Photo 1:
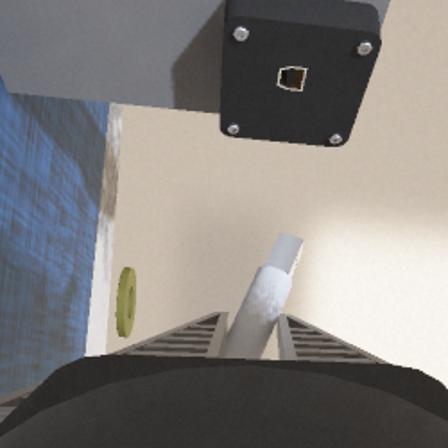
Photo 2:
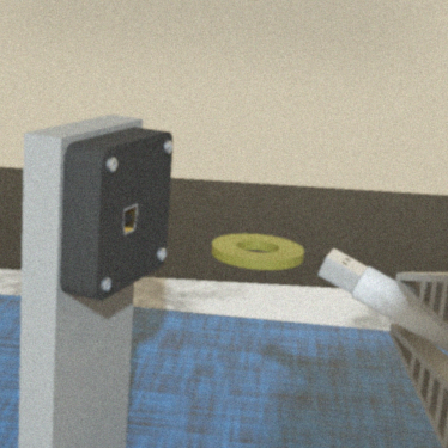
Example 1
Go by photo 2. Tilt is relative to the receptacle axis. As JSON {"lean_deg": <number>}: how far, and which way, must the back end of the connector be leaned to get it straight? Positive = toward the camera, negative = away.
{"lean_deg": 7}
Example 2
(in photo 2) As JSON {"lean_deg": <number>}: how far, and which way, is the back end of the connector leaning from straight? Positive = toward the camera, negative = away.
{"lean_deg": -7}
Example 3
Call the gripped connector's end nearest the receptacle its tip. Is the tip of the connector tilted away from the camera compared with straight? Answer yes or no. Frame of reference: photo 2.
no
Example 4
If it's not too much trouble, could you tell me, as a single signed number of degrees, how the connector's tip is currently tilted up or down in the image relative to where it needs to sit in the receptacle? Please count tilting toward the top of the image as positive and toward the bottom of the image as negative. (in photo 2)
+19°
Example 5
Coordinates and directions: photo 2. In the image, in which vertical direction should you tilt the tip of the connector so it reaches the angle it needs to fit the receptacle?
Down
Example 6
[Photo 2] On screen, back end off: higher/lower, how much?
Lower, 19°
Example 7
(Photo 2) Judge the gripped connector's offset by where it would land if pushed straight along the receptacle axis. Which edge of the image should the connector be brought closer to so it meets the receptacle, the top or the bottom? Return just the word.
top
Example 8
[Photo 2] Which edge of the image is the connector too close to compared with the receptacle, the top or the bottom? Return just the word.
bottom
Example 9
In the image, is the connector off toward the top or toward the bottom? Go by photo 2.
Bottom
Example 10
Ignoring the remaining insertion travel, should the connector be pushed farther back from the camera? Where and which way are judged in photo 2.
Yes.
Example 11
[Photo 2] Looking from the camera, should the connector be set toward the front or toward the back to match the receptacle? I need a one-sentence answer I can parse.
It should be set toward the back.
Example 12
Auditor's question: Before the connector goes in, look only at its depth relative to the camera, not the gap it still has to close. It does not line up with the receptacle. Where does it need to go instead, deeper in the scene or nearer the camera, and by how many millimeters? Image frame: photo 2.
Deeper in the scene, 3.9 mm
